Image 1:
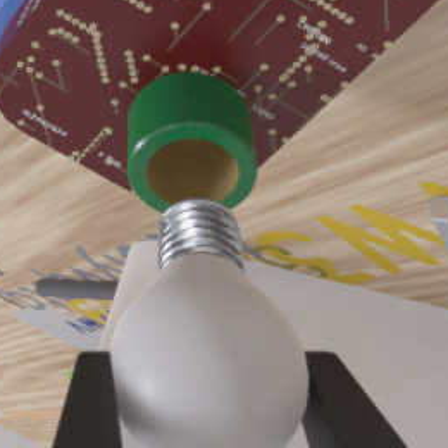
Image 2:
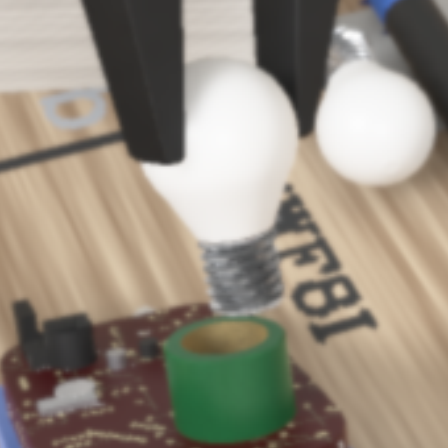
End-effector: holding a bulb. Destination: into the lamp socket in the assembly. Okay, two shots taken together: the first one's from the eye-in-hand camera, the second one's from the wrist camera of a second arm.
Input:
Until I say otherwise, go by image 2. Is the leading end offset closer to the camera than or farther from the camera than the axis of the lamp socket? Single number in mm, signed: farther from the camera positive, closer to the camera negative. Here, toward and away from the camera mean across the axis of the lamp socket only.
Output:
-2.7
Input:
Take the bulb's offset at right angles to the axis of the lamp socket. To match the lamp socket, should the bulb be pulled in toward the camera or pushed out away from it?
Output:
Pushed out
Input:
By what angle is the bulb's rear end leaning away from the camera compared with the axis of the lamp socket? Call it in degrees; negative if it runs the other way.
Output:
1
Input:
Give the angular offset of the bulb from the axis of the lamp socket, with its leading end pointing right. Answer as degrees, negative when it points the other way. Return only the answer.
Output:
3
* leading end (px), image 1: (198, 227)
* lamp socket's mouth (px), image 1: (191, 174)
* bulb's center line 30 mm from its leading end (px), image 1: (206, 395)
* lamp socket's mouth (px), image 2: (224, 337)
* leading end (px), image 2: (248, 303)
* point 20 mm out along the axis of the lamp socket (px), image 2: (206, 214)
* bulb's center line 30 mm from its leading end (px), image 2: (212, 113)
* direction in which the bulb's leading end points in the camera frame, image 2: [0.20, 0.96, 0.17]
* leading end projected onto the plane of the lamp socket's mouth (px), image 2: (253, 340)
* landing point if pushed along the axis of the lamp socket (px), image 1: (196, 200)
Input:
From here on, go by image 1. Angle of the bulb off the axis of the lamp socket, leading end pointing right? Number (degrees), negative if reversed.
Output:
1
